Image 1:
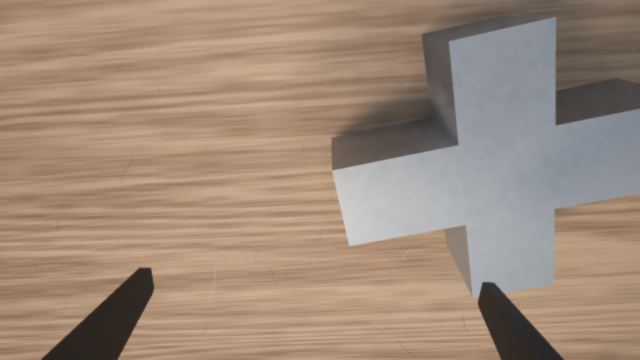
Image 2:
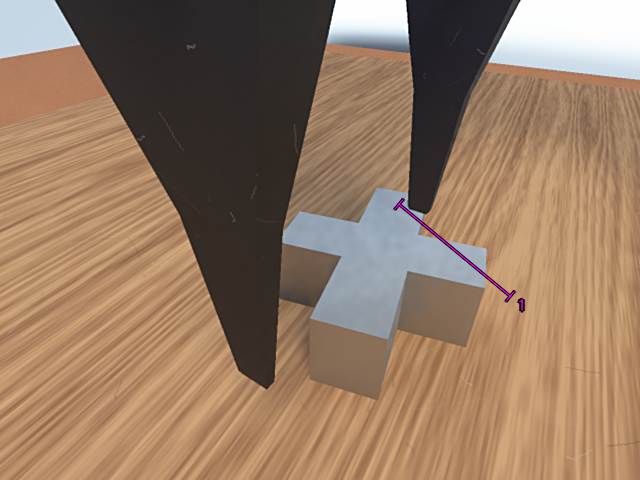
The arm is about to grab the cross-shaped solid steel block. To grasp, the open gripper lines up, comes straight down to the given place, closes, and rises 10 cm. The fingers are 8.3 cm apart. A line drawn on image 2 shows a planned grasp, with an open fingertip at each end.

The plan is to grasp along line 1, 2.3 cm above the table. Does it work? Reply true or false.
false
